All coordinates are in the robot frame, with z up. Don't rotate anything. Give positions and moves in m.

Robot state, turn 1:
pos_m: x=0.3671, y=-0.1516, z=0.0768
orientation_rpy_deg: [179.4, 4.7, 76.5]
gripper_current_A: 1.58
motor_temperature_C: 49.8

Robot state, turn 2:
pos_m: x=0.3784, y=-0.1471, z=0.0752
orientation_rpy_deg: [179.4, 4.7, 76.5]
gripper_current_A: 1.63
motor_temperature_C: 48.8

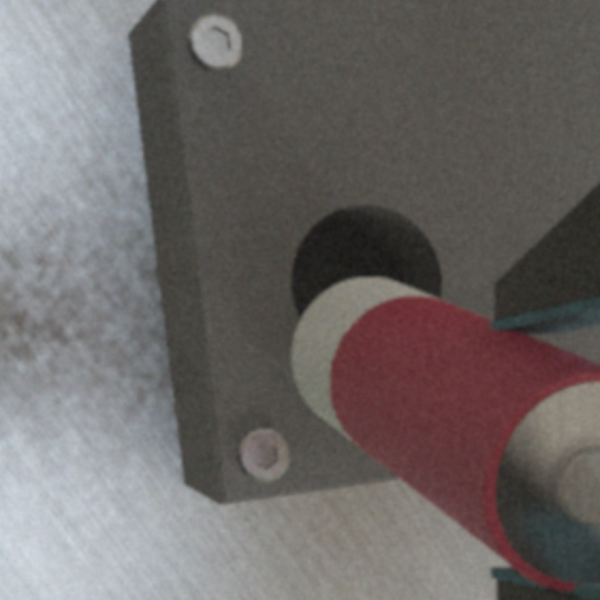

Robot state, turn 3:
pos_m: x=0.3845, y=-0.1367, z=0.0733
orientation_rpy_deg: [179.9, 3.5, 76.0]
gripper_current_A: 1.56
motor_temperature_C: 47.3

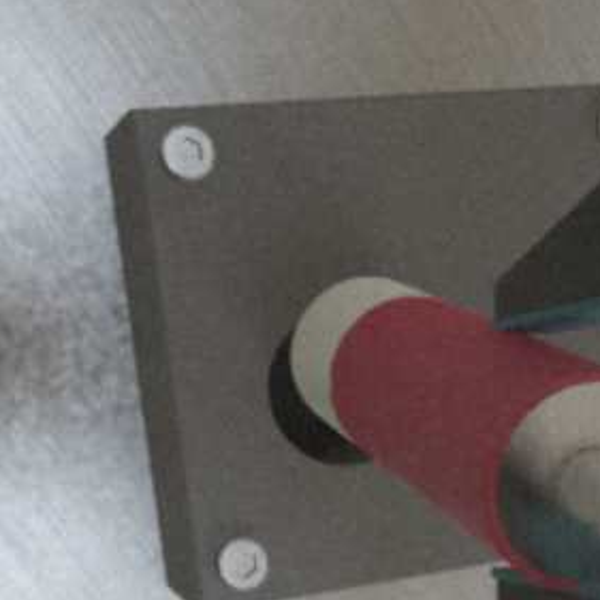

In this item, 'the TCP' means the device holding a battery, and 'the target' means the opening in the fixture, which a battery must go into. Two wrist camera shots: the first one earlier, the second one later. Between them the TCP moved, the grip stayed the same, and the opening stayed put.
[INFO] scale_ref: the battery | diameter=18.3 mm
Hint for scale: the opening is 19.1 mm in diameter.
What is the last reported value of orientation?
[179.9, 3.5, 76.0]

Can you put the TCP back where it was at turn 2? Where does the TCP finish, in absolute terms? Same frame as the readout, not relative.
x=0.3784, y=-0.1471, z=0.0752

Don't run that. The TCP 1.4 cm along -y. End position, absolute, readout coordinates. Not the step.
x=0.3845, y=-0.1507, z=0.0733
